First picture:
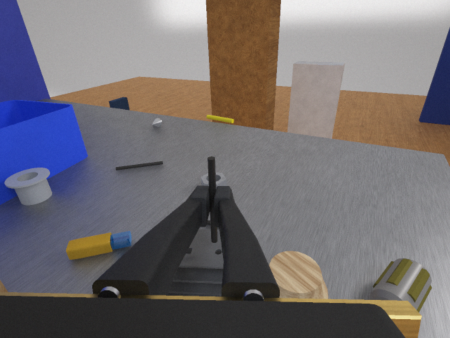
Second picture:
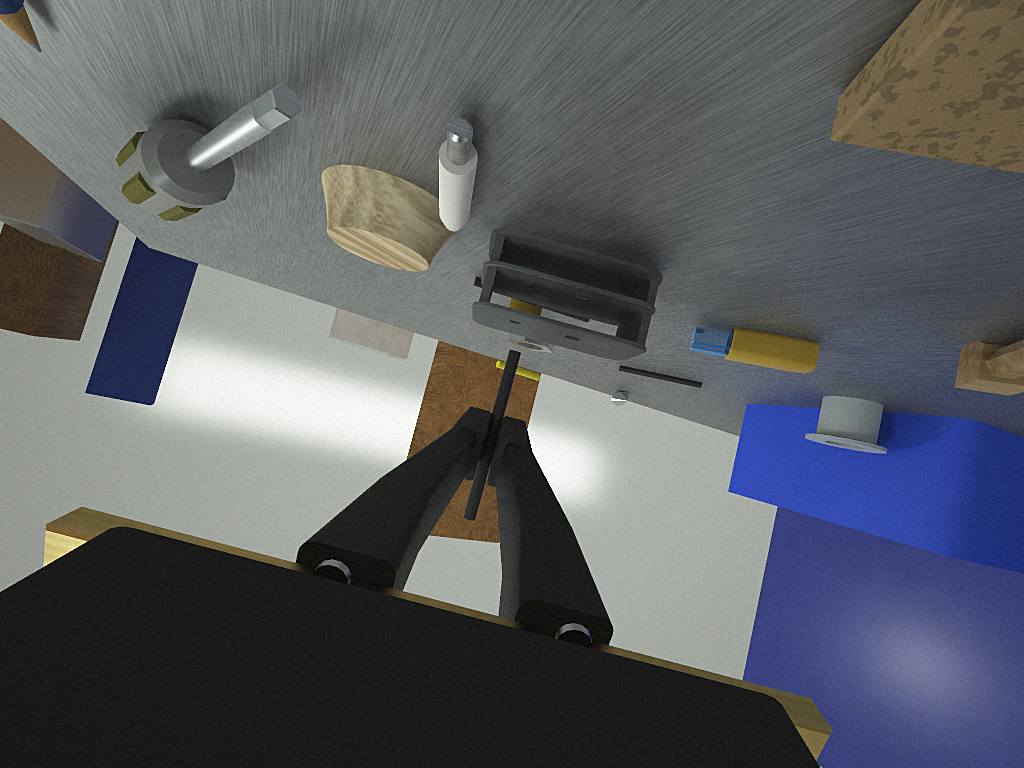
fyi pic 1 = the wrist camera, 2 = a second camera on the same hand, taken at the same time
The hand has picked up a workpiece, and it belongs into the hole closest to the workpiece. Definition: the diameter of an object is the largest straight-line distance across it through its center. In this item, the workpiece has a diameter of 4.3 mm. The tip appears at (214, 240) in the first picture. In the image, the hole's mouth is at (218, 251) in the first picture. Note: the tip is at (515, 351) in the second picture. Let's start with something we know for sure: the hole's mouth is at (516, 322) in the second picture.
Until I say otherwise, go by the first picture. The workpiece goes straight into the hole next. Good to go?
Not yet. Move the workpiece 2.1 mm right. Then guide it straight in.
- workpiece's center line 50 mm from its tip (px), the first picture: (211, 174)
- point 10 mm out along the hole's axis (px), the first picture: (217, 240)
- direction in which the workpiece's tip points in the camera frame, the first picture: [0.01, 0.88, 0.47]
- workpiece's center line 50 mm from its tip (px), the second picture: (477, 489)
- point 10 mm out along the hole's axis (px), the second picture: (509, 349)
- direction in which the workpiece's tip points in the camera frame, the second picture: [0.26, -0.96, 0.06]
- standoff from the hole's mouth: 10.1 mm
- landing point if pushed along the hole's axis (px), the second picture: (522, 324)
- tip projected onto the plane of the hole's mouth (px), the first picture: (215, 251)
